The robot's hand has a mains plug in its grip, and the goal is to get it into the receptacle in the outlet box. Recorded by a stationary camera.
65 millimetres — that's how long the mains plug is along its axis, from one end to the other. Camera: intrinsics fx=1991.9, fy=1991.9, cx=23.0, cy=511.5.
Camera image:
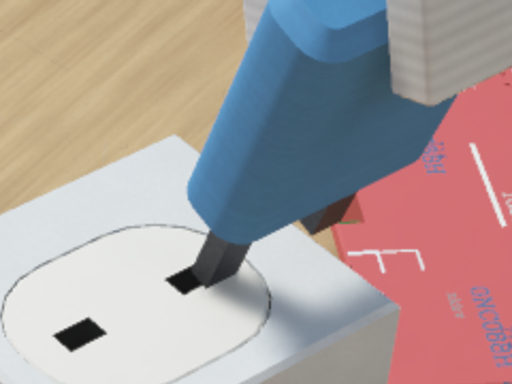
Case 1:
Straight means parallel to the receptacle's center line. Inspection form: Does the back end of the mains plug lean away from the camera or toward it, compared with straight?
The back end leans 14° toward the camera.
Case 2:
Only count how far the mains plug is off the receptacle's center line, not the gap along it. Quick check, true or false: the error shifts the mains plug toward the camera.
False
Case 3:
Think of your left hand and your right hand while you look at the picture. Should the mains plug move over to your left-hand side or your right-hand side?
It should move over to the left-hand side.
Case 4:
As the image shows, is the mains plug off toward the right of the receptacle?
Yes
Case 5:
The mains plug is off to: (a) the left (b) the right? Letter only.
b
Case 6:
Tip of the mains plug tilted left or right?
Left
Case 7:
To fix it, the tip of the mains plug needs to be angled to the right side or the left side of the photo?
It needs to be angled to the right side.
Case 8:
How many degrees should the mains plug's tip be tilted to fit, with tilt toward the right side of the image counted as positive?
13°
